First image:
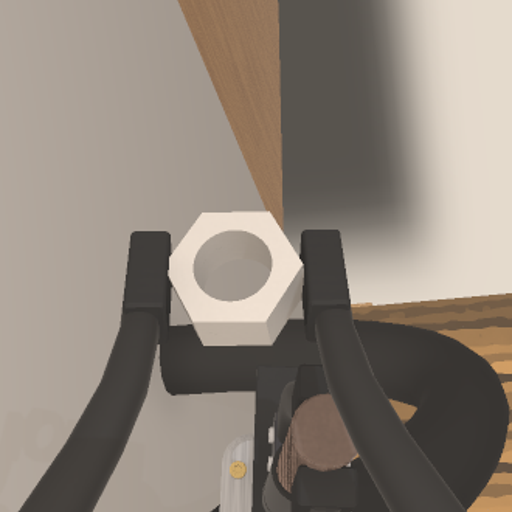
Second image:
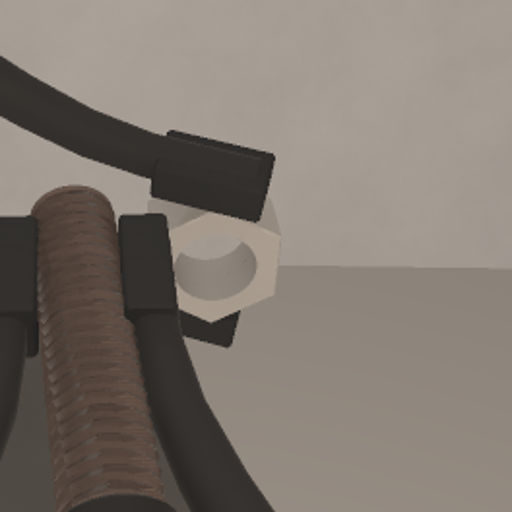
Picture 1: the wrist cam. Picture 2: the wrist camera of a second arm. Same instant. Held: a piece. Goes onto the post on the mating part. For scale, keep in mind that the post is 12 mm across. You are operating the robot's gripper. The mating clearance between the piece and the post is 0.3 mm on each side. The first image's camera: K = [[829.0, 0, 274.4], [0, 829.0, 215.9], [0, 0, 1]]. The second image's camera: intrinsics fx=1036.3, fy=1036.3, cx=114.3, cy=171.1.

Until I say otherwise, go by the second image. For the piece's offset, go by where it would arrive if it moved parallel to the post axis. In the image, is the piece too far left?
No

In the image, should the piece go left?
Yes

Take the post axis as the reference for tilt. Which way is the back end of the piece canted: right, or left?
It's canted right.

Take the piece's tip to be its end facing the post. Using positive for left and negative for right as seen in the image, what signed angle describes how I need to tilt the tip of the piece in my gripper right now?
-4°

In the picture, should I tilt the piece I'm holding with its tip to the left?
No

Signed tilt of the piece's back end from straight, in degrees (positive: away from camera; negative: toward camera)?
+9°

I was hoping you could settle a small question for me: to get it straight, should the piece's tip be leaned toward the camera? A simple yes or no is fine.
No

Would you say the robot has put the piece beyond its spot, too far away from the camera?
Yes
